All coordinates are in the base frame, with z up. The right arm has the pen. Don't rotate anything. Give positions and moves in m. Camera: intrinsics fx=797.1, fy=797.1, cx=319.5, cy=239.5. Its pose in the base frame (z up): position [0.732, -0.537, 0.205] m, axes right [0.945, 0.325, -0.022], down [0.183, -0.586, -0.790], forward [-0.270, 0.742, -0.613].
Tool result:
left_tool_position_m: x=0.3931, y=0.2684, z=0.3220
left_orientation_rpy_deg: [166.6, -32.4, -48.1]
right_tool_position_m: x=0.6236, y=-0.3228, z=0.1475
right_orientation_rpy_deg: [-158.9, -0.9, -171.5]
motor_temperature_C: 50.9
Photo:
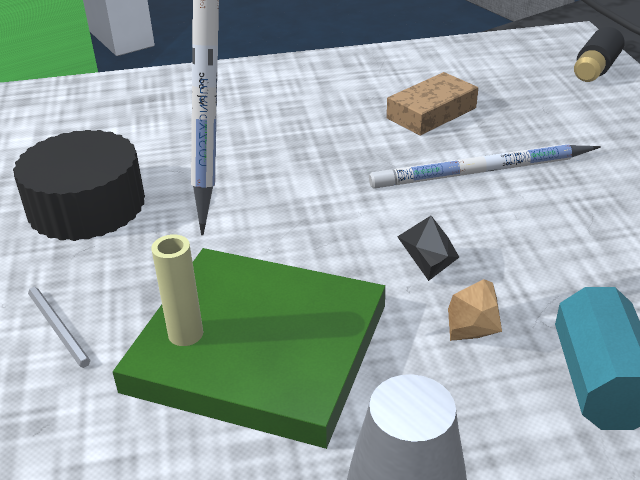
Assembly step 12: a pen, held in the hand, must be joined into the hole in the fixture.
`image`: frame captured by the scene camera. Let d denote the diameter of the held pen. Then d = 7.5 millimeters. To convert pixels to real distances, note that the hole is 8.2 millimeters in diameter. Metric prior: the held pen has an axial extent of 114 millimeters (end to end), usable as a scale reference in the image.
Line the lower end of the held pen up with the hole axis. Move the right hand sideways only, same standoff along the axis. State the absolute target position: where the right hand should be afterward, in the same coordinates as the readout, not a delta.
x=0.6154, y=-0.3293, z=0.1475
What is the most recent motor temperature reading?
50.9 C
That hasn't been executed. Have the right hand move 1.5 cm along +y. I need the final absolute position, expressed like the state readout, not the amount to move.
x=0.6236, y=-0.3078, z=0.1475
